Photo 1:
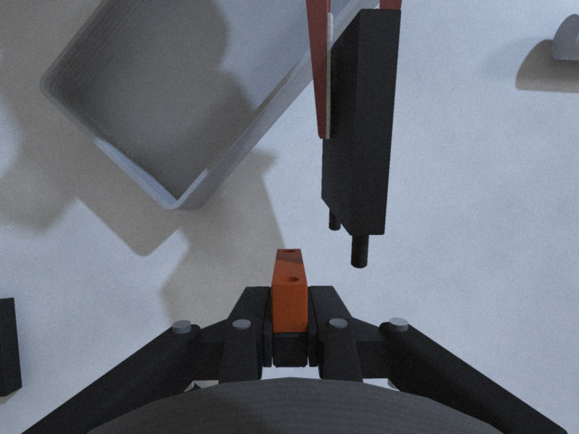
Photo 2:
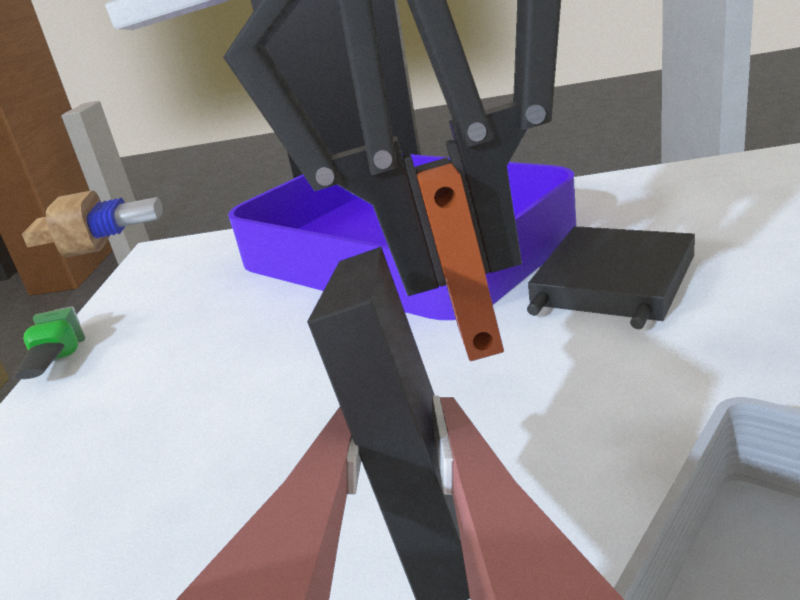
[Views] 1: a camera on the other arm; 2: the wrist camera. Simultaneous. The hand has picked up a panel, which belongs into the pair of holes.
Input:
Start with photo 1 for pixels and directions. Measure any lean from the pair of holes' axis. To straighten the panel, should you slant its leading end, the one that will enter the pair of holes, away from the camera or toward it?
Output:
toward

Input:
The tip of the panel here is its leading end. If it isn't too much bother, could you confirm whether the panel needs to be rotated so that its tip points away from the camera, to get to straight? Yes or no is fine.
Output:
No

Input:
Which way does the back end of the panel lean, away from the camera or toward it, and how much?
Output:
Toward the camera, 9 degrees.

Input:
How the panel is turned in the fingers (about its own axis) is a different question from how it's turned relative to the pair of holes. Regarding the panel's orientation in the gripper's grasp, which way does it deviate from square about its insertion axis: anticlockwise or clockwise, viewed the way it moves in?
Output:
Anticlockwise

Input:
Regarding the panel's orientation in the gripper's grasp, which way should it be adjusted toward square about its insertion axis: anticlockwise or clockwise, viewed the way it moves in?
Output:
Clockwise

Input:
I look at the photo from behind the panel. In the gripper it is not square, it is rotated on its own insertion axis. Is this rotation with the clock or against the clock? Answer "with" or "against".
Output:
against

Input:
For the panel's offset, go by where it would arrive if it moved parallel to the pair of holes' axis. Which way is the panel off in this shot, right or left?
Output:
It's off to the right.

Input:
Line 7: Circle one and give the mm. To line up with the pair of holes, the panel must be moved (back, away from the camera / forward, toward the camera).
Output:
Forward, toward the camera, 14 mm

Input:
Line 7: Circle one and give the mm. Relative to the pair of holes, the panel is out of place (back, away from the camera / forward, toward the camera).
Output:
Back, away from the camera, 14 mm

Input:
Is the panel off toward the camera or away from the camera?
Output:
away from the camera

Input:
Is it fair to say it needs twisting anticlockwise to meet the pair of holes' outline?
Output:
No

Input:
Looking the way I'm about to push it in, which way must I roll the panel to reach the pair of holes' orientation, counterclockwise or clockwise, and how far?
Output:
Clockwise, 3°.

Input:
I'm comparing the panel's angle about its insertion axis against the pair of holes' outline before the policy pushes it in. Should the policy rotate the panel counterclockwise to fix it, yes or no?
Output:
No.
